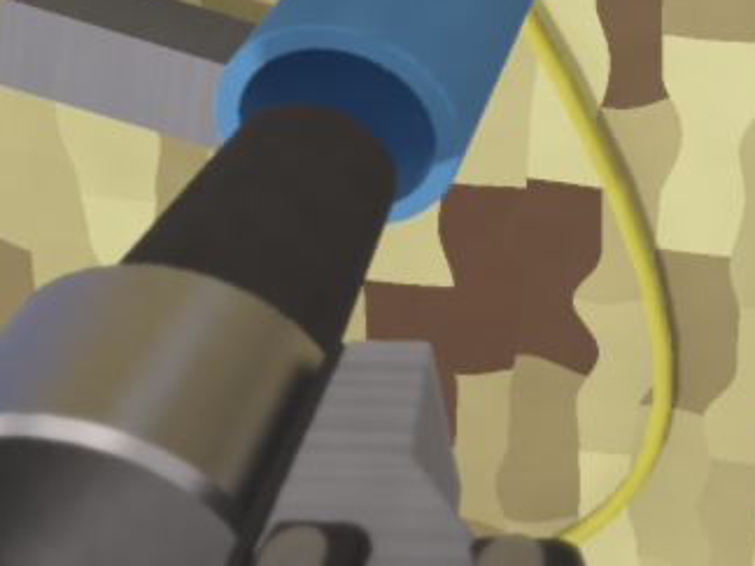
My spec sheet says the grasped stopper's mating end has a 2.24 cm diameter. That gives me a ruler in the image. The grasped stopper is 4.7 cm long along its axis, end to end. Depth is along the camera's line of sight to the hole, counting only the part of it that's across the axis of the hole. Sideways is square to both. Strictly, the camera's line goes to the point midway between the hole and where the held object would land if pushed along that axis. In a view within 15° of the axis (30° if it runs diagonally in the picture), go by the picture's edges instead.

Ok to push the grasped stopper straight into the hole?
Yes. It's lined up and straight, so push it straight in.
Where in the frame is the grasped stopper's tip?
[313, 171]
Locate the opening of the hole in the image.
[337, 132]
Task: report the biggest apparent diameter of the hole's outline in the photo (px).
204
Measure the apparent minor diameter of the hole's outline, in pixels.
153
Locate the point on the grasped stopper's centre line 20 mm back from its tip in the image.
[231, 307]
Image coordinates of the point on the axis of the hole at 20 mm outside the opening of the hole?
[263, 255]
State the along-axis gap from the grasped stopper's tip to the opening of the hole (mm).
7.0
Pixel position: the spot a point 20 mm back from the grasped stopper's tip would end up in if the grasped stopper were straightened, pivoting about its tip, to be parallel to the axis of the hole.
[231, 307]
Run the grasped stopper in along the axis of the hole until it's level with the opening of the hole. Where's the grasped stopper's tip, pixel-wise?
[337, 132]
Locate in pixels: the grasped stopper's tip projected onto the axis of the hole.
[313, 171]
